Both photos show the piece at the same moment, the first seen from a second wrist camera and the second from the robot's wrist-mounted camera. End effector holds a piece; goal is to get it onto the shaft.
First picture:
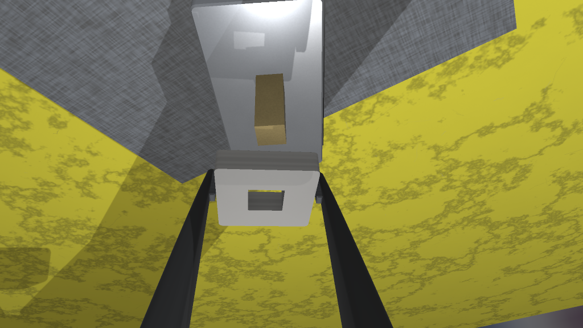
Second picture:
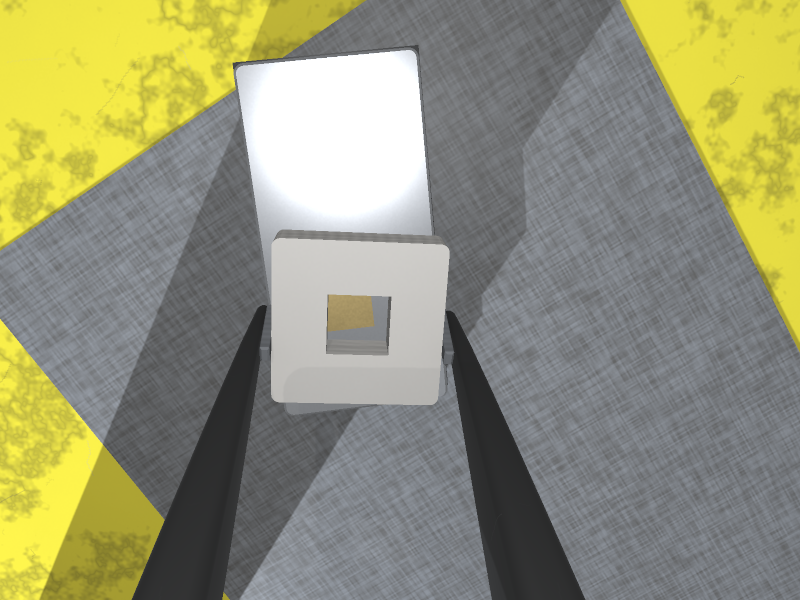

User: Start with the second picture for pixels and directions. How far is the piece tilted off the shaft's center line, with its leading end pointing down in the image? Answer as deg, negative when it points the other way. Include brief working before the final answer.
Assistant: Leading end at (357, 312)
10 mm back along its center line: (358, 325)
If it were straight, that would be at (358, 323)
The difference has a component of 2.3 px down in the image
At about 3.98 px/mm, that's 2.3 / 3.98 = 0.6 mm
Its rear end leans asin(0.6 / 10) = 3° that way, so its leading end points up in the image
So: -3
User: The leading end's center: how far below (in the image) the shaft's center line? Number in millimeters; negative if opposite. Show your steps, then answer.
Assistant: Leading end at (357, 312), shaft at (348, 306)
Gap along the axis ≈ 23.4 mm
Pushed straight on, it lands at (356, 291)
Its miss has a component of 14.9 px up in the image
Scale that way ≈ 3.35 px/mm
Offset = 14.9 / 3.35 = 4.4 mm
So: -4.4
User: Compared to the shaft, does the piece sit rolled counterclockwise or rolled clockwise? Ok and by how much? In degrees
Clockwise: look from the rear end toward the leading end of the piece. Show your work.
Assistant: Across its leading end, its midline runs from (275, 309) to (438, 314)
Matched to the shaft, that would run from (276, 321) to (438, 303)
So it's rolled about 9° clockwise
So: clockwise, 9°
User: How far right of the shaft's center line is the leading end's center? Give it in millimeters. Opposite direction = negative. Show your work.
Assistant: Leading end at (357, 312), shaft at (348, 306)
Gap along the axis ≈ 23.4 mm
Pushed straight on, it lands at (356, 291)
Its miss has a component of 8.2 px right
Scale that way ≈ 3.46 px/mm
Offset = 8.2 / 3.46 = 2.4 mm
So: 2.4
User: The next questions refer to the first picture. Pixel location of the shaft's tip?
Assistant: (270, 135)
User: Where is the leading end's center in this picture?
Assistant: (265, 181)
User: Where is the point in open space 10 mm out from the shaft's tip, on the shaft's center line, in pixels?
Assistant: (270, 152)
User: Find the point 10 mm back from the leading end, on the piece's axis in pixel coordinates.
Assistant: (265, 200)
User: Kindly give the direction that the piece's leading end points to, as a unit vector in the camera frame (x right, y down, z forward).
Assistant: [-0.05, -0.76, 0.64]
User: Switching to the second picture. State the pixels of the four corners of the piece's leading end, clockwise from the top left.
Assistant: (275, 228), (444, 235), (432, 388), (275, 384)
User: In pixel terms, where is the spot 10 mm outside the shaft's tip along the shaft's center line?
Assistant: (348, 315)
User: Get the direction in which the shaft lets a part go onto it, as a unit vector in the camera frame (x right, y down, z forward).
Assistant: [-0.08, -0.24, 0.97]
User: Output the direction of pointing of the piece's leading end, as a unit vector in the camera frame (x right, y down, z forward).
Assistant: [-0.07, -0.30, 0.95]
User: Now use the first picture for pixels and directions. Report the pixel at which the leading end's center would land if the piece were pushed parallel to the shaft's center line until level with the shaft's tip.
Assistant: (265, 141)
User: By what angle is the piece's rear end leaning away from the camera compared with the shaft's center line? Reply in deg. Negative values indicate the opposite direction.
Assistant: -3
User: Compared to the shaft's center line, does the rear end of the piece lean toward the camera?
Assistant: yes
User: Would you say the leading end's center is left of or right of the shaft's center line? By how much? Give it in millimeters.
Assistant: left, 2.3 mm
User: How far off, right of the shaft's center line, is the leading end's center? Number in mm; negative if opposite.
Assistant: -2.3
